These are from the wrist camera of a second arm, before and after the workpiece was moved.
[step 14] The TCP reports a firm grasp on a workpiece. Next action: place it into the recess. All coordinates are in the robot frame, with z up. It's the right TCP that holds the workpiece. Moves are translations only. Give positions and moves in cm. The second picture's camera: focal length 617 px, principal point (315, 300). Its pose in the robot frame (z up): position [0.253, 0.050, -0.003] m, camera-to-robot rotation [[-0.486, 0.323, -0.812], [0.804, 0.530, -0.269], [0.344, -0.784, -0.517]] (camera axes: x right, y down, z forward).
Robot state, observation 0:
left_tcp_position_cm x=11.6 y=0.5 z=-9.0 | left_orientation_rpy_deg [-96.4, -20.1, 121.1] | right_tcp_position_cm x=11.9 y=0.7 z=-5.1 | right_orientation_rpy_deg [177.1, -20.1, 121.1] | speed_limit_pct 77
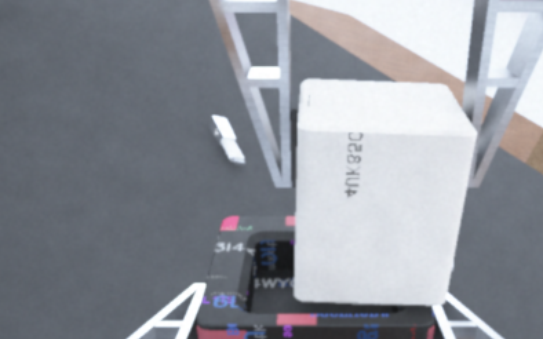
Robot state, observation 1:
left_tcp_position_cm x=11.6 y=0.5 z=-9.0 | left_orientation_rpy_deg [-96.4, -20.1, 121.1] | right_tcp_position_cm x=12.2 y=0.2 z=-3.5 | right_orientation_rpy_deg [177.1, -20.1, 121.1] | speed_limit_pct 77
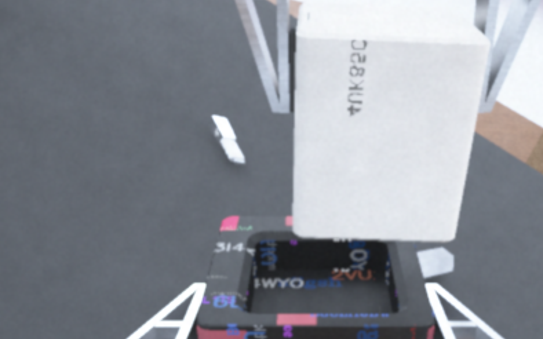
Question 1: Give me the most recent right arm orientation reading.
[177.1, -20.1, 121.1]
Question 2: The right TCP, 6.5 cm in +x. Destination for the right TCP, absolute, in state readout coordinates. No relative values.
x=18.7 y=0.2 z=-3.5
